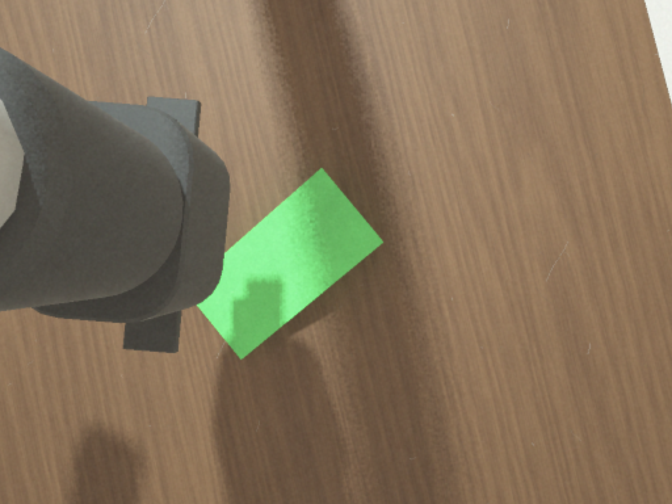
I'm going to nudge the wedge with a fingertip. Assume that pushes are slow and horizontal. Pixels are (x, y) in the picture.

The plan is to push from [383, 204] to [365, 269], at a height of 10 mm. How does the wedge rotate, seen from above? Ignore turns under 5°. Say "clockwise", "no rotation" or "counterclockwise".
clockwise
